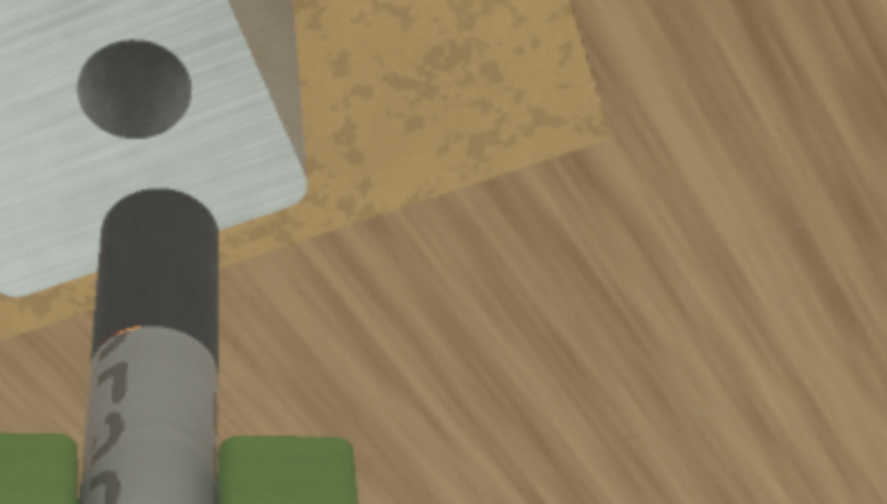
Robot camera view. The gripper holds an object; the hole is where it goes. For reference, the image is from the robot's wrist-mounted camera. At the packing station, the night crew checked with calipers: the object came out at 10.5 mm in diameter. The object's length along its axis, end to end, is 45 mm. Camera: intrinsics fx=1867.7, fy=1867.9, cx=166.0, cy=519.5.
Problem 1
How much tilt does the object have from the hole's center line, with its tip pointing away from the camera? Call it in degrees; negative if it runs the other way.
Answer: -1
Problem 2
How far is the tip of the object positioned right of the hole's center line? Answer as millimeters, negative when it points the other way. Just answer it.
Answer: 2.7
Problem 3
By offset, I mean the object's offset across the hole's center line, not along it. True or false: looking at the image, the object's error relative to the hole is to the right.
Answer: True
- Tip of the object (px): [159, 234]
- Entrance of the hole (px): [134, 90]
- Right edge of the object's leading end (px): [216, 236]
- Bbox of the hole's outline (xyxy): [76, 39, 192, 139]
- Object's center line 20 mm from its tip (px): [153, 385]
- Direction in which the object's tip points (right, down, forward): [0.02, -0.72, 0.70]
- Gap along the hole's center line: 23.1 mm
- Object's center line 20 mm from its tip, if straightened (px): [157, 383]
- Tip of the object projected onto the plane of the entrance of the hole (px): [162, 90]
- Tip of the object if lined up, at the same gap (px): [129, 233]
